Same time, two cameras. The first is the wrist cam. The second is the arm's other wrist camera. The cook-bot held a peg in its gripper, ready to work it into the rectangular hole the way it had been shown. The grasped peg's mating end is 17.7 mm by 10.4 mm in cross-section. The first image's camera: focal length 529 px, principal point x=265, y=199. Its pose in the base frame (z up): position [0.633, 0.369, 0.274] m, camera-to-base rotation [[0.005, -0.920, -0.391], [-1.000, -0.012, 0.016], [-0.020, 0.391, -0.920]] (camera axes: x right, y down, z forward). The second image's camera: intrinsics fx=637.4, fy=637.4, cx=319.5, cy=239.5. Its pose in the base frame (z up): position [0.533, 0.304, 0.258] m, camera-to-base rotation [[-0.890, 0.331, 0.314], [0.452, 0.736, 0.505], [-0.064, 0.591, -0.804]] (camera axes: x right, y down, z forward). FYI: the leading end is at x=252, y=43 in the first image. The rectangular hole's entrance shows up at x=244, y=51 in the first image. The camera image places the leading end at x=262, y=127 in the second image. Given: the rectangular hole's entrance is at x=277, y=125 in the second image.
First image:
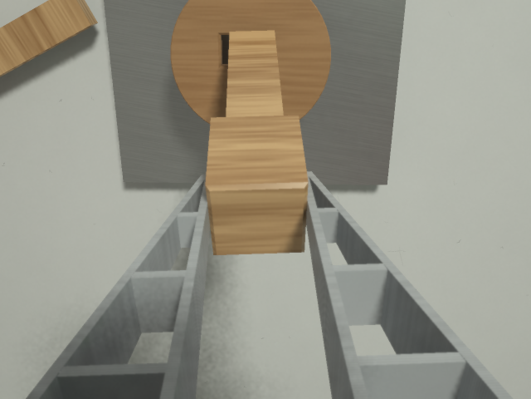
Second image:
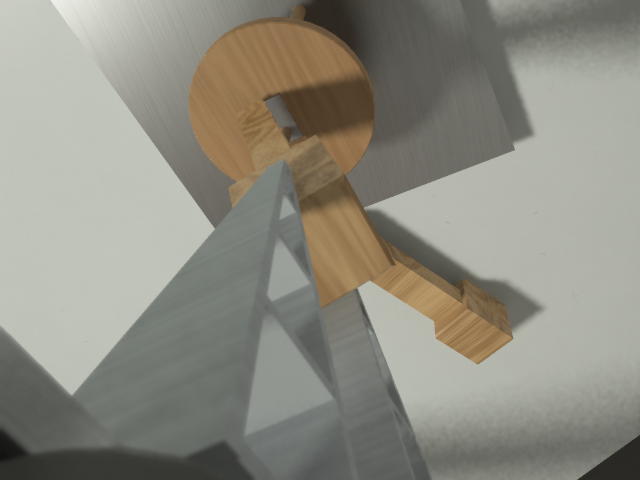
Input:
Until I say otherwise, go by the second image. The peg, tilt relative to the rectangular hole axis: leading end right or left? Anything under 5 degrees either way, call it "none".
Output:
left

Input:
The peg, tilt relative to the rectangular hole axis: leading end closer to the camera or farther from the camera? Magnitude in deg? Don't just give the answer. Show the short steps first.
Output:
Leading end at x=262, y=127
50 mm back along its center line: x=283, y=172
If it were straight, that would be at x=238, y=205
The difference has a component of 38.4 px closer to the camera
At about 2.95 px/mm, that's 38.4 / 2.95 = 13.0 mm
Its back end leans asin(13.0 / 50) = 15° that way, so its leading end points farther from the camera
Answer: farther, 15 degrees

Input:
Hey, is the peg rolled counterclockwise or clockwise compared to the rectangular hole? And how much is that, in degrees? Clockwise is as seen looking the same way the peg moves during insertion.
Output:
counterclockwise, 1 degree
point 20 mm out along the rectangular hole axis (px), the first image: x=241, y=58
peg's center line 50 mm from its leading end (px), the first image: x=254, y=111
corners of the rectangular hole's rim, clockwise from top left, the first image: x=220, y=35, x=268, y=35, x=268, y=66, x=221, y=66
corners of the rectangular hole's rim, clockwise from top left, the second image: x=248, y=109, x=278, y=95, x=304, y=141, x=275, y=154
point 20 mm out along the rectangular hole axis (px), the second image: x=270, y=152
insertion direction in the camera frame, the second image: [0.06, -0.59, 0.80]
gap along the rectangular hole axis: 4.5 mm
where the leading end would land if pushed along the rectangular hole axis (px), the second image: x=263, y=121
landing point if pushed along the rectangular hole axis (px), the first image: x=252, y=42
